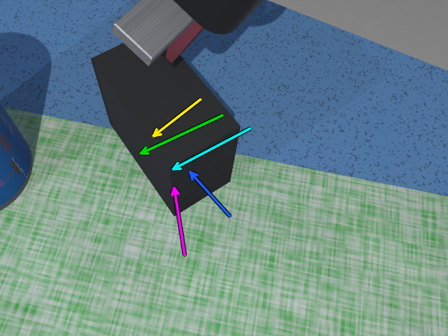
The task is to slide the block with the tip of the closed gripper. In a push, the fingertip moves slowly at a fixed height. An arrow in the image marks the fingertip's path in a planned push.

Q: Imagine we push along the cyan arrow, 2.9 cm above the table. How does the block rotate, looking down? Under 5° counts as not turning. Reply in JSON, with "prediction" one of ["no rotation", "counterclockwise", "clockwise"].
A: {"prediction": "clockwise"}

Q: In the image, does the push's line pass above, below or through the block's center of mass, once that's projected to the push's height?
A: Below it

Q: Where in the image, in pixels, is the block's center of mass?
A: (165, 124)

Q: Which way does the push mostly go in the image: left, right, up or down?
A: left

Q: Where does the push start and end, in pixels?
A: From (250, 128) to (173, 168)
